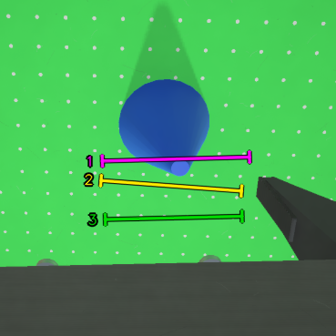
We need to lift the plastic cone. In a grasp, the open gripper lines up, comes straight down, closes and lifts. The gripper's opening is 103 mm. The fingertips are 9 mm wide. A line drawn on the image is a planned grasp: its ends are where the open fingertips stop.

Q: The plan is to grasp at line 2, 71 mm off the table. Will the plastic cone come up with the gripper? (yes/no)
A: no
